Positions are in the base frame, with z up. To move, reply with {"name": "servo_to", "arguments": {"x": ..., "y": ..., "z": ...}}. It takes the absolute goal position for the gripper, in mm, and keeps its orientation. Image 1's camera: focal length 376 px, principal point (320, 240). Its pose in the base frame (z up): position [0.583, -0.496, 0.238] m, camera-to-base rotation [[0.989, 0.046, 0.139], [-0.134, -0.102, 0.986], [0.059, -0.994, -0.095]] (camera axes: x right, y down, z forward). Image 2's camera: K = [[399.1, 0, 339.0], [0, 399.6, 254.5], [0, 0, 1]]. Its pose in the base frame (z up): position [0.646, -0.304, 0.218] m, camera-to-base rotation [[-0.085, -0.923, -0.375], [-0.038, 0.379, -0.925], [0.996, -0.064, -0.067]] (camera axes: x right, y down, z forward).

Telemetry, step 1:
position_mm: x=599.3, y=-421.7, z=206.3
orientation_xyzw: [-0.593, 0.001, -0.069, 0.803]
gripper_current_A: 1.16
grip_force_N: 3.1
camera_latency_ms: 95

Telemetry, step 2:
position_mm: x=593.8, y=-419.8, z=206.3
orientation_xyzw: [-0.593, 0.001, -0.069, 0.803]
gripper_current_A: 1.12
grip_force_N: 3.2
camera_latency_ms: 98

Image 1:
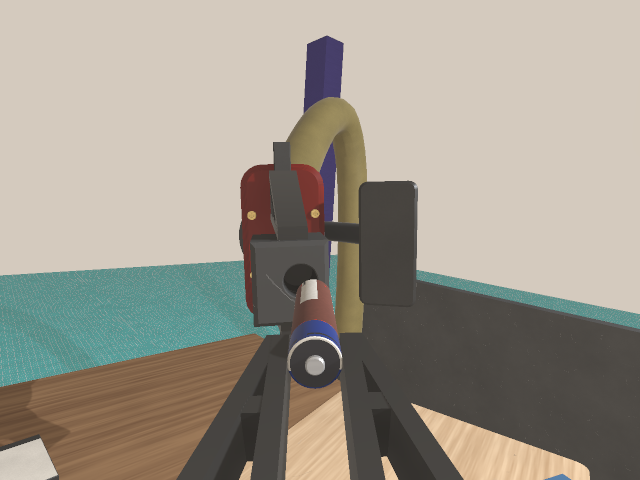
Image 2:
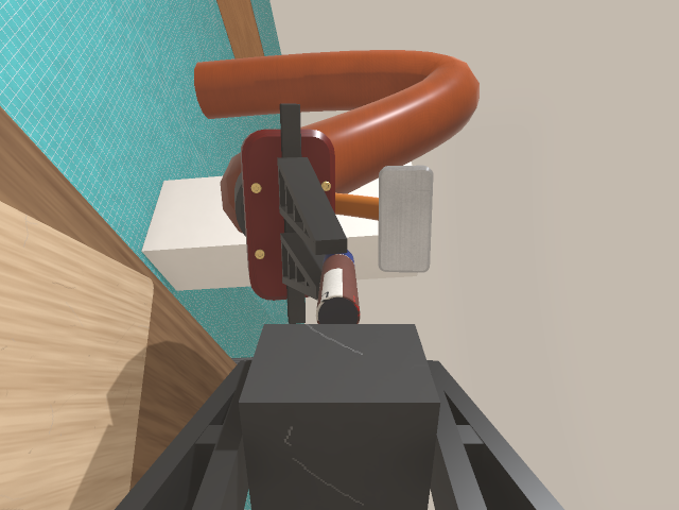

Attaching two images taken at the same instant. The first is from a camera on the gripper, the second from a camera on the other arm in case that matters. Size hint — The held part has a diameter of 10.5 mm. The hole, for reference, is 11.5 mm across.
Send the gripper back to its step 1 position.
{"name": "servo_to", "arguments": {"x": 599.3, "y": -421.7, "z": 206.3}}

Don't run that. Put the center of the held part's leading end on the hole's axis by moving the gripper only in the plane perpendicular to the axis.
{"name": "servo_to", "arguments": {"x": 590.9, "y": -419.8, "z": 207.4}}
